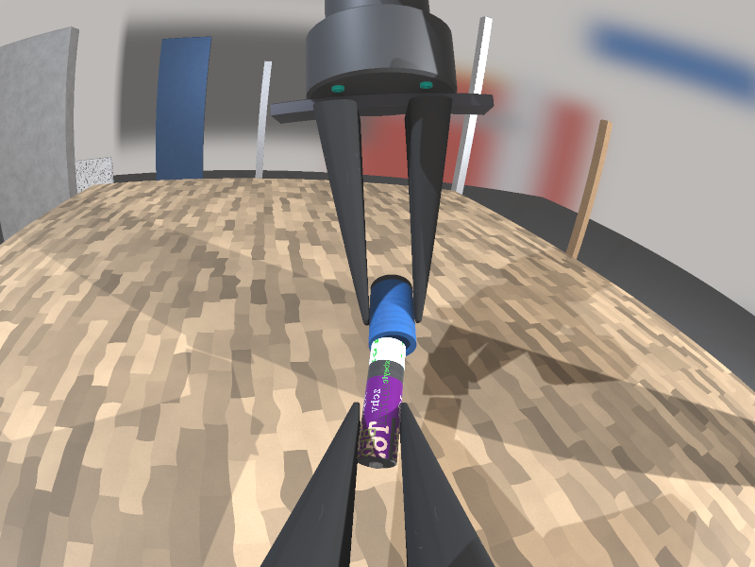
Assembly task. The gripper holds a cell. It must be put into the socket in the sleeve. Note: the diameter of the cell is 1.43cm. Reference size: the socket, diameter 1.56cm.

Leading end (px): (388, 346)
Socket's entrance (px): (392, 345)
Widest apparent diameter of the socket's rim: 36 px
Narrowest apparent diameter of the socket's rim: 21 px
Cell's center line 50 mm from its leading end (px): (376, 463)
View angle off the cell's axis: 56 degrees
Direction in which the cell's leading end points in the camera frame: [0.10, -0.72, 0.69]
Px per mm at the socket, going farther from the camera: 1.3
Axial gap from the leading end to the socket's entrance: 3.0 mm
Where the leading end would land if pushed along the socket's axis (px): (388, 341)
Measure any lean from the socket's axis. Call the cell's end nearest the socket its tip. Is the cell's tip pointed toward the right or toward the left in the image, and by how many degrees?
Toward the right, 5°
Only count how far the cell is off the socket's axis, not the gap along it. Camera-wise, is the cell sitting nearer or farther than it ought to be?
nearer
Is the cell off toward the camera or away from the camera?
toward the camera
